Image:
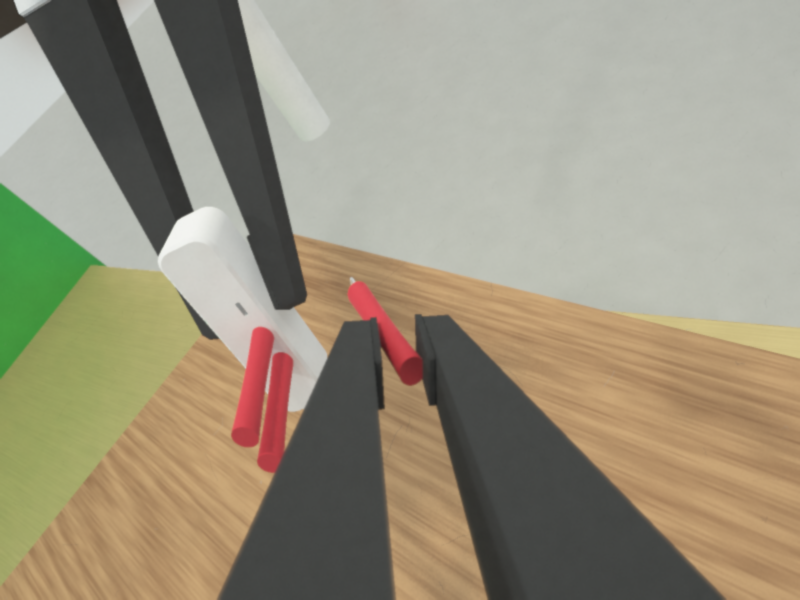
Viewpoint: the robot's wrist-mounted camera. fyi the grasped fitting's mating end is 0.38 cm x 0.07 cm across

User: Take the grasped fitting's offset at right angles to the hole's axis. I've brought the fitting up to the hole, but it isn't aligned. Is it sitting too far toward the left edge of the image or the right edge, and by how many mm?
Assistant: The right edge, 25.0 mm
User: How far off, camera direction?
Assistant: 10.9 mm too close to the camera.
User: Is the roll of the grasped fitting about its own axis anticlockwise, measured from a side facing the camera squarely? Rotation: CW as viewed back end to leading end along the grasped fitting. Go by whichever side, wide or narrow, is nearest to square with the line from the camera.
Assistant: No
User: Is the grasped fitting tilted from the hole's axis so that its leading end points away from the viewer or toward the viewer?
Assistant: Away
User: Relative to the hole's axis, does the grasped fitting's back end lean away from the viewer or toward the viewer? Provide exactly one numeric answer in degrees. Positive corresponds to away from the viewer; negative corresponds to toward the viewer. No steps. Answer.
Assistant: -10
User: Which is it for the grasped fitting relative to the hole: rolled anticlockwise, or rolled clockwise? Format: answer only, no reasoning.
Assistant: Clockwise
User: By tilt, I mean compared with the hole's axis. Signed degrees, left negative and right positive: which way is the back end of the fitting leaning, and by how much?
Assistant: +14°
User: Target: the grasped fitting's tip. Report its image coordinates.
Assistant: (352, 284)
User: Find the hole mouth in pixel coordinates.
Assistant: (241, 309)
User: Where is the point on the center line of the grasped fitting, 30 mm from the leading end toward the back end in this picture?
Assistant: (396, 348)
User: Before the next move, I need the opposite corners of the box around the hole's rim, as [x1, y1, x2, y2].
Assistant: [234, 301, 249, 316]
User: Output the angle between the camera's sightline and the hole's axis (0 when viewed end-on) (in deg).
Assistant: 37°
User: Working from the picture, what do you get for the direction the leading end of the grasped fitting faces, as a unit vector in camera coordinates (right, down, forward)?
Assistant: [-0.35, -0.44, 0.83]
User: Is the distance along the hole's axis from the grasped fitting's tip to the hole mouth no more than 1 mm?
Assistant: Yes
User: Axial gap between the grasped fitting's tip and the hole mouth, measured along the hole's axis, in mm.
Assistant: 0.4 mm
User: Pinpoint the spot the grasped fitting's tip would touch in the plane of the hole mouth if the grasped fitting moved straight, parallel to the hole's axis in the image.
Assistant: (352, 283)
